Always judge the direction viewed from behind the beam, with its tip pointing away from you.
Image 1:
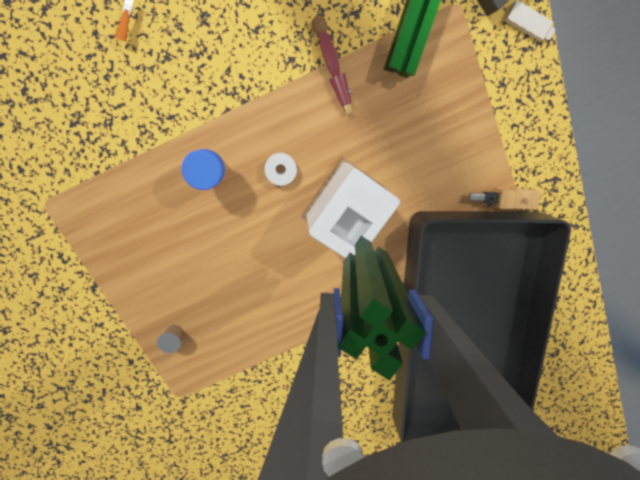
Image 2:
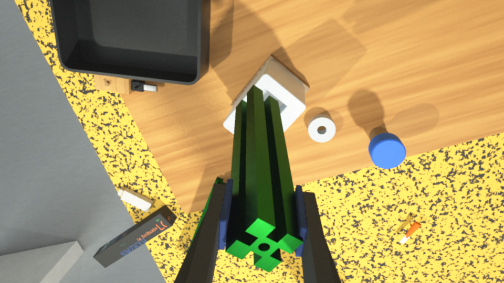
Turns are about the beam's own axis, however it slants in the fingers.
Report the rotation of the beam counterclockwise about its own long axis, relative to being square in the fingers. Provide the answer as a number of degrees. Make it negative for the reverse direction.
-32
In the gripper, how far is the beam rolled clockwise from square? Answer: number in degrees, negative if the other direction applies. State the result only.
32
